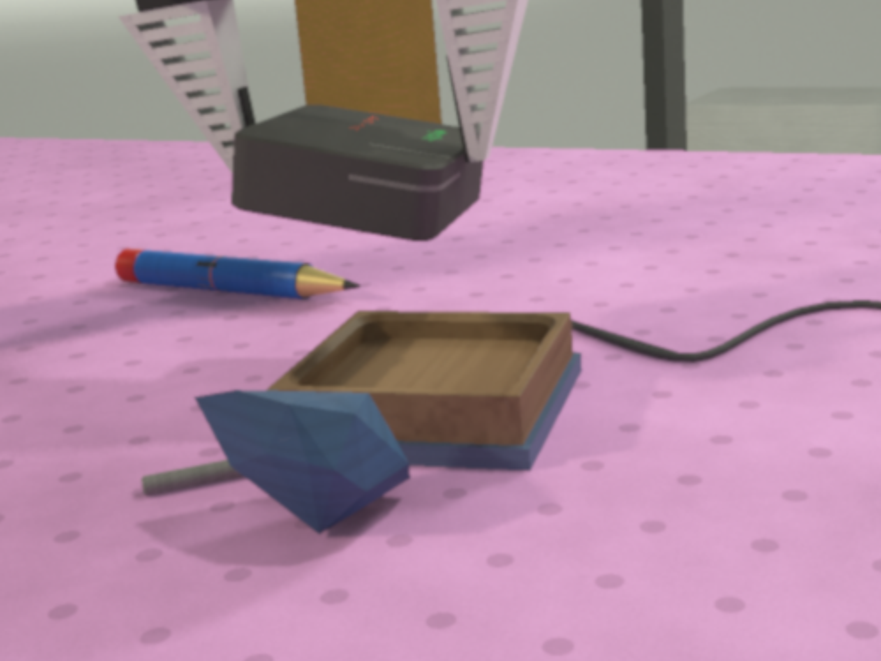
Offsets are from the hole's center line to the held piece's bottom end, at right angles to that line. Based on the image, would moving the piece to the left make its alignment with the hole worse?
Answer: Yes
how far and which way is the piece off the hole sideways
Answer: 15.3 mm left
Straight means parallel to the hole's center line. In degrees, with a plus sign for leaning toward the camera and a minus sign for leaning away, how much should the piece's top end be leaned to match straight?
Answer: -3°
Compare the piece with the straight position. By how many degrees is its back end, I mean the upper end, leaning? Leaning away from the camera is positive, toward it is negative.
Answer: -3°
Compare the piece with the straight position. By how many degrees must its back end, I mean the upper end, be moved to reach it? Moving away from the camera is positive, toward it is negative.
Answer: +3°
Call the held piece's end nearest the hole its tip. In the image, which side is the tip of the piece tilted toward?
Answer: Left
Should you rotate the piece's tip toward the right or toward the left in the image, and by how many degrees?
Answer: Toward the right, 10°
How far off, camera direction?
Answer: 23.5 mm too far from the camera.
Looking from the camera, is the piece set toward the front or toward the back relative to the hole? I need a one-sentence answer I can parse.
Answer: It is set toward the back.
